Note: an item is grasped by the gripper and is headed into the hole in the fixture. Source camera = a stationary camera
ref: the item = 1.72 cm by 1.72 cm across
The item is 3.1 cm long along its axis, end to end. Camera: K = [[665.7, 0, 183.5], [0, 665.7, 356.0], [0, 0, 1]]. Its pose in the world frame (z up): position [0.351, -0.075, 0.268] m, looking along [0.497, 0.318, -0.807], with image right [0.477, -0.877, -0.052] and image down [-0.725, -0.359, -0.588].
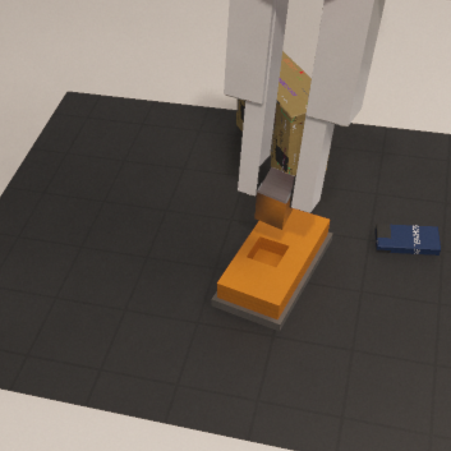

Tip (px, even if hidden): [274, 212]
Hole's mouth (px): [268, 251]
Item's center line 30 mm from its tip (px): [278, 185]
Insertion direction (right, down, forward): [0.05, 0.59, 0.81]
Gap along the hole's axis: 24 mm
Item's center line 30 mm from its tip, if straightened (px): [277, 170]
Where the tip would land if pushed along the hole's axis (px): [272, 243]
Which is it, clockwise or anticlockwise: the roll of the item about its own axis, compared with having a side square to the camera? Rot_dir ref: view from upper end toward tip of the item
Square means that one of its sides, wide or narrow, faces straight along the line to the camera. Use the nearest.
Clockwise
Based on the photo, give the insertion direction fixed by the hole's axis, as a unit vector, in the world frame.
[0.00, 0.00, -1.00]
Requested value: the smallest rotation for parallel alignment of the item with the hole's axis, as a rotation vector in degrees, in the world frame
[-8, 18, 0]
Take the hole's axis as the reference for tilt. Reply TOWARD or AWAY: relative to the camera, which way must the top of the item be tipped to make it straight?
AWAY
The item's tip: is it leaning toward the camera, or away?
away
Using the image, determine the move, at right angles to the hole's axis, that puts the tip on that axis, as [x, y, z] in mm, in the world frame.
[-7.8, -0.6, 0.0]
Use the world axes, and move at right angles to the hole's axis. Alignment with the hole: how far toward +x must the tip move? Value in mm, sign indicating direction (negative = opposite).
-8
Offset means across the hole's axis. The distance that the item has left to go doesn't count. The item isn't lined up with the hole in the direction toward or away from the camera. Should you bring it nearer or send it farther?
Nearer
